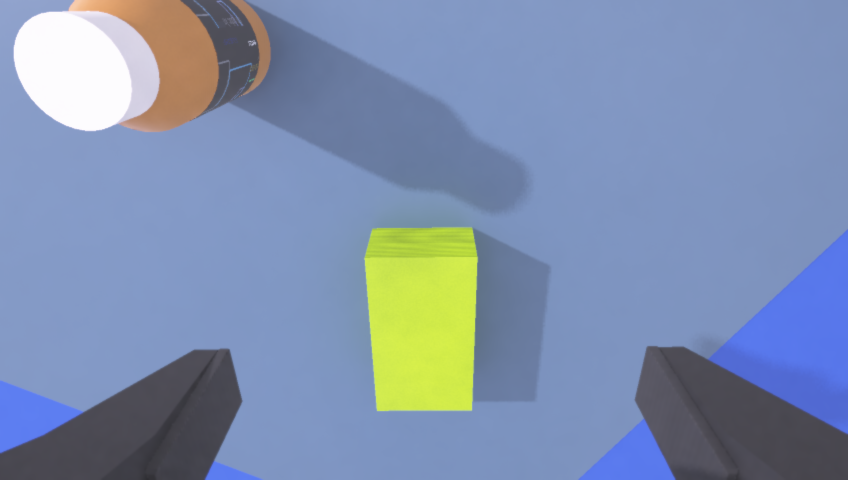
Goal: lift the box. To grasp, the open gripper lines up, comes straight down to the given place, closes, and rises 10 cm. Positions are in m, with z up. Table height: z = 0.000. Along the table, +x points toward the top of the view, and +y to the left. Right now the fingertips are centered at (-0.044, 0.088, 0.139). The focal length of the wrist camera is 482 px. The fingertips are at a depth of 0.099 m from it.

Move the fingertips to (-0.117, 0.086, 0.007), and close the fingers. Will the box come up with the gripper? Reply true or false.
true

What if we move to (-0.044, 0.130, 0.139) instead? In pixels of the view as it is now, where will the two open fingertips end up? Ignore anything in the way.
(38, 372) and (434, 370)

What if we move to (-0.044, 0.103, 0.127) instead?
(193, 337) and (553, 334)

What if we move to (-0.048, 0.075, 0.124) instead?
(320, 343) and (669, 341)
